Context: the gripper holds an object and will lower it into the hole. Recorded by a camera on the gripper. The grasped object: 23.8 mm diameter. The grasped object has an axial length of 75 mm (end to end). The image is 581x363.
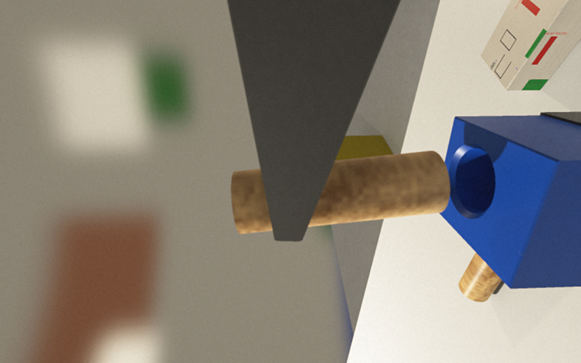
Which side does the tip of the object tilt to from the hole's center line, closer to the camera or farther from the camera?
closer

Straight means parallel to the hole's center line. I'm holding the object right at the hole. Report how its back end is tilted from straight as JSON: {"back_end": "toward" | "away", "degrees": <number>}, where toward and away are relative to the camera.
{"back_end": "away", "degrees": 2}

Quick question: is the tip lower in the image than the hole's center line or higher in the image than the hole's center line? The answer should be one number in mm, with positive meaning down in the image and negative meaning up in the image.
0.0

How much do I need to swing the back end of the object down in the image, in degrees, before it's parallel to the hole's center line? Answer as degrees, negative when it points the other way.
-5

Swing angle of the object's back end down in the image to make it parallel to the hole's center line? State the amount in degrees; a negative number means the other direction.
-5

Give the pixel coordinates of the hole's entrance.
(468,181)

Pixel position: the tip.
(433,181)

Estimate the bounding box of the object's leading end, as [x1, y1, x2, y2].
[420, 150, 450, 212]

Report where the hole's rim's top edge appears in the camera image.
(468,148)

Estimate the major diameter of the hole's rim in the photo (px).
65 px

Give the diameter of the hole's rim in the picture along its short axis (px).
40 px

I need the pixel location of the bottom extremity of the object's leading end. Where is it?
(437,212)

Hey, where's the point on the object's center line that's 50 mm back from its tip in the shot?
(302,195)

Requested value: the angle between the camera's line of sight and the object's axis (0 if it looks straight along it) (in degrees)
65 degrees

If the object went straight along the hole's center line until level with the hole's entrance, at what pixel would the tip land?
(468,181)
